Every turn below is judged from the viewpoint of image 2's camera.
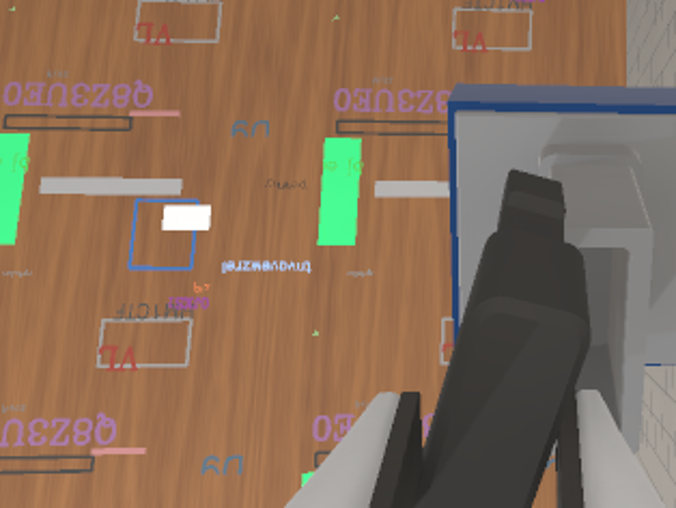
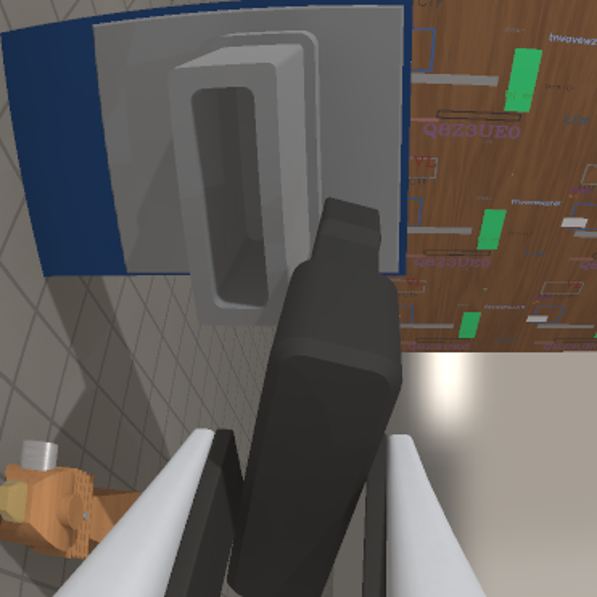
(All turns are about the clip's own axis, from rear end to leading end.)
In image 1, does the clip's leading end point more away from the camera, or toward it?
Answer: away
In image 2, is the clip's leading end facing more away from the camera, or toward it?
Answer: away
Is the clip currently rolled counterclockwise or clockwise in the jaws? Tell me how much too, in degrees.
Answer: clockwise, 16 degrees
